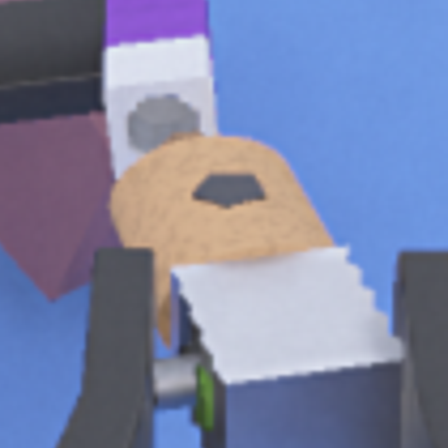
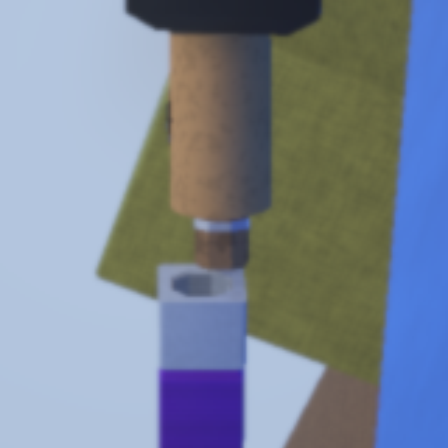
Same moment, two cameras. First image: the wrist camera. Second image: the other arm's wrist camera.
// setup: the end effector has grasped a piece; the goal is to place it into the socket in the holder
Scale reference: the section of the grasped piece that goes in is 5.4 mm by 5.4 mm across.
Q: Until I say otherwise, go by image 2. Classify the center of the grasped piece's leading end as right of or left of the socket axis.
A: Right

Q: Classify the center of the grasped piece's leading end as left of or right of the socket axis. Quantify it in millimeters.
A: 2.1 mm right

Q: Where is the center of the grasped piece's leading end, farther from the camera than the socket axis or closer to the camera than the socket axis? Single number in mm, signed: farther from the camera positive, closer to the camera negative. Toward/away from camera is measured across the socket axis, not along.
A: 1.6

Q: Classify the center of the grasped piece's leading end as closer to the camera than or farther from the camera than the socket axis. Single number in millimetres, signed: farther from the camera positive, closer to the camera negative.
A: 1.6

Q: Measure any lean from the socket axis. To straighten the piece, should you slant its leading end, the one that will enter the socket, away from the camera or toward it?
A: away

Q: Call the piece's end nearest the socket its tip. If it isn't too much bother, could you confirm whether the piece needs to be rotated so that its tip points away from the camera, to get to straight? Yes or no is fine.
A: Yes
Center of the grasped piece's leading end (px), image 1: (184, 158)
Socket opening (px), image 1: (162, 129)
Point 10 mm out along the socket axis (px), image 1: (164, 192)
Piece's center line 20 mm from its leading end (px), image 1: (245, 282)
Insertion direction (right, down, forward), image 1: [-0.04, -0.32, 0.95]
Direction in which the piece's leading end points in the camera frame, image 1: [-0.24, -0.27, 0.93]
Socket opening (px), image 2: (201, 283)
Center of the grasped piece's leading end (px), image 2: (222, 265)
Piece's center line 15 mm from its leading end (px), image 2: (220, 117)
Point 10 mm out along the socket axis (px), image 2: (202, 190)
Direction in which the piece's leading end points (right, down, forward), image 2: [0.01, 1.00, 0.10]
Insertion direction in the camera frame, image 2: [0.00, 0.96, 0.29]
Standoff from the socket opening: 1.3 mm
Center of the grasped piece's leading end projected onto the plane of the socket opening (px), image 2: (222, 276)
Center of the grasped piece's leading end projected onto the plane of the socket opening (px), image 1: (184, 150)

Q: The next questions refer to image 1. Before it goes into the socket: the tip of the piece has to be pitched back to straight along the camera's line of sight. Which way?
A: Toward the lens
